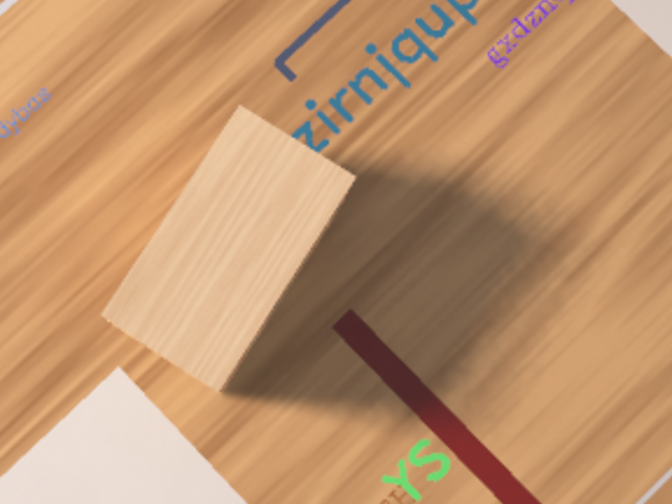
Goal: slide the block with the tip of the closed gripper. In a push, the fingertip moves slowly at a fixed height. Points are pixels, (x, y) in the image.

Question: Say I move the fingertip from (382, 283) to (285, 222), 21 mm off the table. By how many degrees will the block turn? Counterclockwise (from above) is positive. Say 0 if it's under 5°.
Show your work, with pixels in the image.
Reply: In the image, it goes mostly left.
The center of mass is at (229, 259).
The push's line passes above the center of mass.
Pushing left, above the center of mass, turns it counterclockwise.
Answer: 29
